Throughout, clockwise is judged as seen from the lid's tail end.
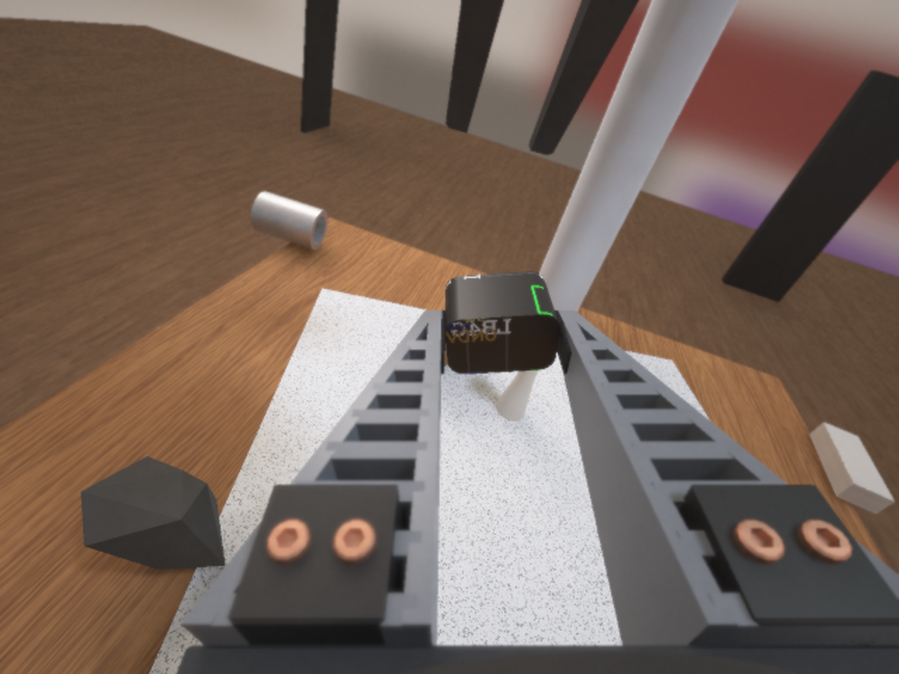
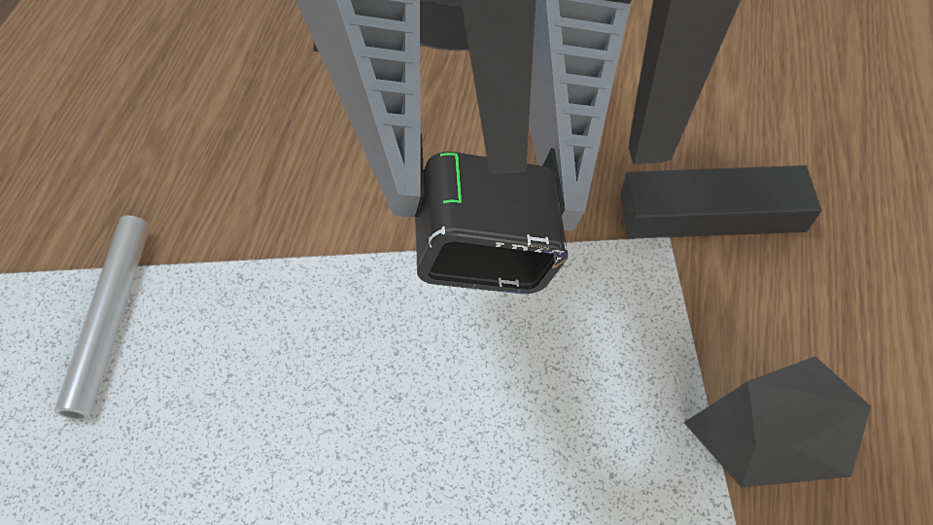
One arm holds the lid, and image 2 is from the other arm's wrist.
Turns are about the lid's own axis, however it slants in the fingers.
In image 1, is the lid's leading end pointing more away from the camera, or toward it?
away

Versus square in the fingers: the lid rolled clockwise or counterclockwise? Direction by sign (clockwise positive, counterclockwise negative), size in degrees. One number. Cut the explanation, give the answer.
-4

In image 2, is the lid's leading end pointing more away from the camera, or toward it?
toward

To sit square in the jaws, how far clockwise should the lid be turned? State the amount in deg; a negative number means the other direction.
4
